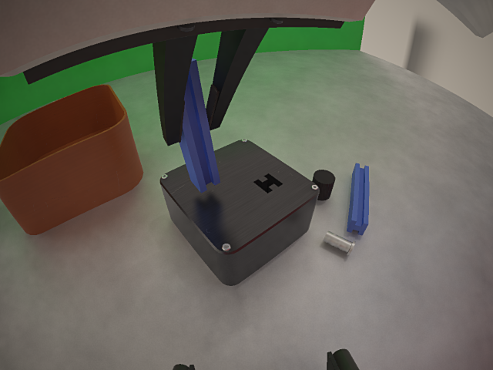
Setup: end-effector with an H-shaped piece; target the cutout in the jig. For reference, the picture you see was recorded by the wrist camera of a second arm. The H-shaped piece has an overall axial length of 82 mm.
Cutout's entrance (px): x=268, y=182

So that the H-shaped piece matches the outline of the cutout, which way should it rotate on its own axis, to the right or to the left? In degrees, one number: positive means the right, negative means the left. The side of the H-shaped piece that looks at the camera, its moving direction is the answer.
3

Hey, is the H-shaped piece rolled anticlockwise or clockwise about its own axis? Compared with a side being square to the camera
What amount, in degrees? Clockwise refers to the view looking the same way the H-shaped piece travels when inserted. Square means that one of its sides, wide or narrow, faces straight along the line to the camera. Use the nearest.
19 degrees anticlockwise
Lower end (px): x=205, y=181
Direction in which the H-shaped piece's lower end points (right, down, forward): [0.08, 0.69, 0.72]
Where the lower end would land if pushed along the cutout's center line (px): x=206, y=191
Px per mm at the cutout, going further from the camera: 0.9

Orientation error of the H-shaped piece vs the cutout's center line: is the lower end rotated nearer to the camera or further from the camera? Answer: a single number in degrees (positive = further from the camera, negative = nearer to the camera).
4
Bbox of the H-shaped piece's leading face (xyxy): [192, 171, 219, 192]
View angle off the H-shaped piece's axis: 47 degrees
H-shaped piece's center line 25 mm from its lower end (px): x=197, y=152

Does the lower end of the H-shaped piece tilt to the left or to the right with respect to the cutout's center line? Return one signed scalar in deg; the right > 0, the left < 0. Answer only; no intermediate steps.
5

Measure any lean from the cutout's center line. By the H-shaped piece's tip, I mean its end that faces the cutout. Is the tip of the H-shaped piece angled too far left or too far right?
Too far right
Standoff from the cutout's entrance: 9.4 mm

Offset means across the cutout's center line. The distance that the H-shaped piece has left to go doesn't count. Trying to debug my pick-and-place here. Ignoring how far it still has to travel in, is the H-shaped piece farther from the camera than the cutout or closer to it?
Closer

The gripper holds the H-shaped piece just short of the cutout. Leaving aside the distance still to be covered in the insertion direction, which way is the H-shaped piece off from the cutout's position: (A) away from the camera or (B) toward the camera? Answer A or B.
B
